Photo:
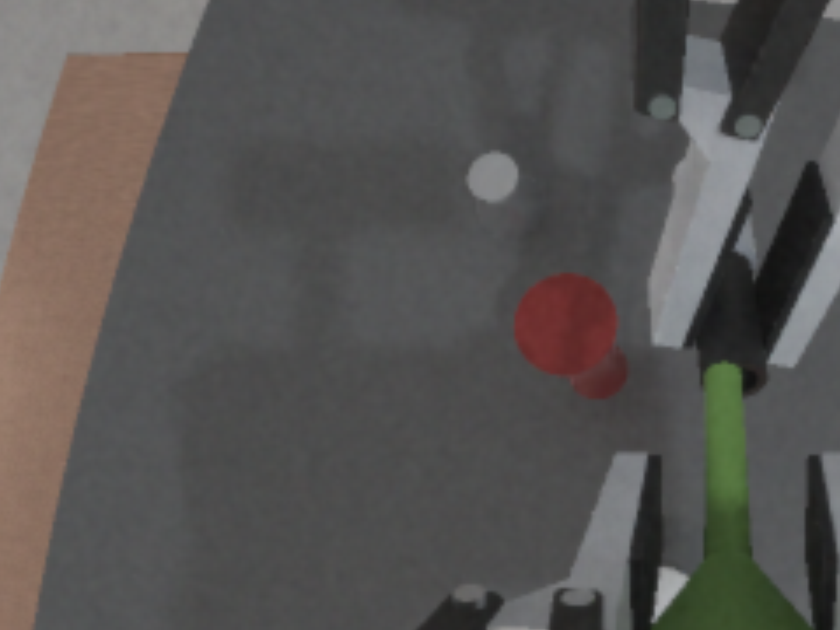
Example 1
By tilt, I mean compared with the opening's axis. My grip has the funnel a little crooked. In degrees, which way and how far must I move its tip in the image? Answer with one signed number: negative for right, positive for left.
4°
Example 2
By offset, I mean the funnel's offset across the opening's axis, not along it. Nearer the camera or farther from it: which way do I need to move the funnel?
Farther from it.
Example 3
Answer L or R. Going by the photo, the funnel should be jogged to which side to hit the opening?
R
